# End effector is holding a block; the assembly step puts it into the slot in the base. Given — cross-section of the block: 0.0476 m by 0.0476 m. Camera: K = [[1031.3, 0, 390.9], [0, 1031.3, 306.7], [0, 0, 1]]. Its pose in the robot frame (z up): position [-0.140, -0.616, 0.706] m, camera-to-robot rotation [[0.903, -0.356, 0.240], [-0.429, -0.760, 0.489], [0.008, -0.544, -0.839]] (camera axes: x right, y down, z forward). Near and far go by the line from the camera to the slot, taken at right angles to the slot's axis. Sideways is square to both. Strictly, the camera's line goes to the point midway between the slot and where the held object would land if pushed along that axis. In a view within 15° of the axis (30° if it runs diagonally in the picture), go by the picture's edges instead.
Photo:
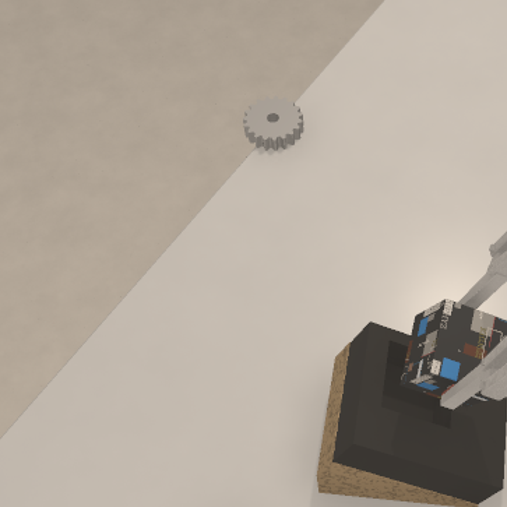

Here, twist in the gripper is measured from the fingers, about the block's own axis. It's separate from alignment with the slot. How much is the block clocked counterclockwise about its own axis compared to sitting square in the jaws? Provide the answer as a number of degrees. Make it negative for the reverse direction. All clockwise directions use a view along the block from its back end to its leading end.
0
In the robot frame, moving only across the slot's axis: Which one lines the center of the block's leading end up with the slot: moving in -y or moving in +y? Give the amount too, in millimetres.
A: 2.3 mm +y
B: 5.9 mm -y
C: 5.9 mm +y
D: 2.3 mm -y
D
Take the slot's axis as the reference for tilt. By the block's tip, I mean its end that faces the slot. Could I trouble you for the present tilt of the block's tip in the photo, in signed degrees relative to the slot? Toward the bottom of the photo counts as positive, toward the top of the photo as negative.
-8°
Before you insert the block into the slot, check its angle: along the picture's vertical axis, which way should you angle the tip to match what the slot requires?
Down
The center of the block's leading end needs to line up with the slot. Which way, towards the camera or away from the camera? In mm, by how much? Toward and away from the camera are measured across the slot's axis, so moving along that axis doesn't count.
1.4 mm towards
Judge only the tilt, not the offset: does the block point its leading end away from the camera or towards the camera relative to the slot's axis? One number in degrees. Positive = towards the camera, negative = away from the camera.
-12
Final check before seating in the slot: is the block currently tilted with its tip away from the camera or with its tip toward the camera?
It is tilted with its tip 12° away from the camera.
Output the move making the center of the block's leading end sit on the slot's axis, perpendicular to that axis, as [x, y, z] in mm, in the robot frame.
[-0.6, -2.3, -0.3]
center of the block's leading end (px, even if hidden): (440, 361)
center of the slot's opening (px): (419, 384)
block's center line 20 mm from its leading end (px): (453, 355)
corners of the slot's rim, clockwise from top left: (389, 340), (455, 362), (450, 428), (381, 406)
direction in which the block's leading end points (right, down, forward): [-0.39, 0.23, 0.89]
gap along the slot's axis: 31.1 mm
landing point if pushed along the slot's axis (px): (418, 380)
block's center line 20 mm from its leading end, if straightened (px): (455, 348)
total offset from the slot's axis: 2.4 mm
